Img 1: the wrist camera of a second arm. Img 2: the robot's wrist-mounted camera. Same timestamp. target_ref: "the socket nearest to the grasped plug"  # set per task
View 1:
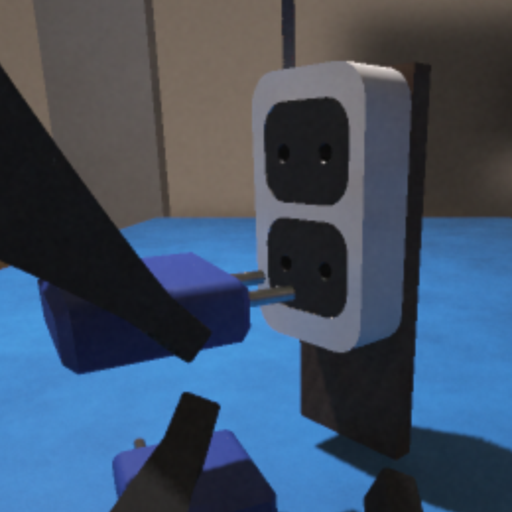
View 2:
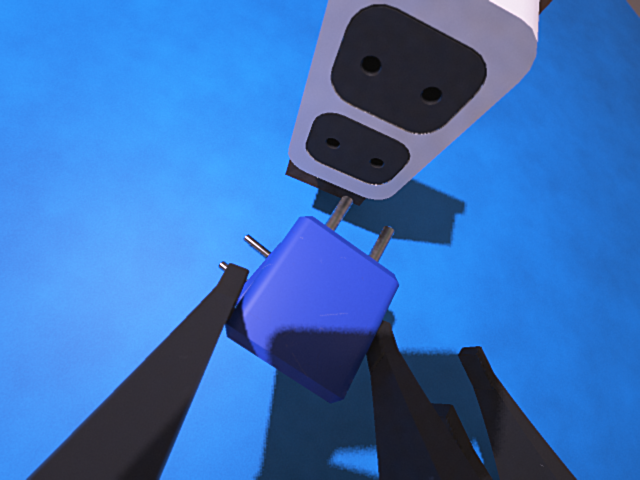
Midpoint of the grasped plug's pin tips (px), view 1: x=277, y=284
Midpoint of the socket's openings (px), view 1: x=304, y=267
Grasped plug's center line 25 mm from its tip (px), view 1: x=193, y=297
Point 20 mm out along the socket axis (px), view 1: x=257, y=276
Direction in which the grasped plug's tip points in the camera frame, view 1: [0.86, -0.18, 0.48]
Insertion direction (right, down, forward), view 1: [0.72, -0.22, 0.66]
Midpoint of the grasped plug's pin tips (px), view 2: x=369, y=214
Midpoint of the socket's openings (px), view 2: x=354, y=153
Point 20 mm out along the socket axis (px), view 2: x=341, y=196
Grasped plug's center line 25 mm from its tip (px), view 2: x=336, y=269
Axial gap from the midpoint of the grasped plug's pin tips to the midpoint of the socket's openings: 22.2 mm
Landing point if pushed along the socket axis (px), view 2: x=382, y=166
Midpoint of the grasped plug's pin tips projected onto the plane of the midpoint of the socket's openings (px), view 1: x=330, y=273

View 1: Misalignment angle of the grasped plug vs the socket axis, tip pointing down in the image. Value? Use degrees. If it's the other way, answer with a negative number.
2.6

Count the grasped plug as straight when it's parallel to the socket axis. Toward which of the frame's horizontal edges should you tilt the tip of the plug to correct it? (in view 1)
Toward the top edge

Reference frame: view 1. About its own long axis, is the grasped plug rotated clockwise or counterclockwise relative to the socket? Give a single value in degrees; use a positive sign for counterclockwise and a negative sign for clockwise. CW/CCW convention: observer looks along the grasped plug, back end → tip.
-2.6

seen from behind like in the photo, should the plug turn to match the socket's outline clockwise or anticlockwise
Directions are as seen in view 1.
anticlockwise

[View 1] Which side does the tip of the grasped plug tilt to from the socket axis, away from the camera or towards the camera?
Towards

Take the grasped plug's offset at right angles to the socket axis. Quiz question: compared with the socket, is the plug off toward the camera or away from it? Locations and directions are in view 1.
Toward it

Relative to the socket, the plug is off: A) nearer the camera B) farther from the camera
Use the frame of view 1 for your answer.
A

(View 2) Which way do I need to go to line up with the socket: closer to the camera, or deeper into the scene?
Closer to the camera.

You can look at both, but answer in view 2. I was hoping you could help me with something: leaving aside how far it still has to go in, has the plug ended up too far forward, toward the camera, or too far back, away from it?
back
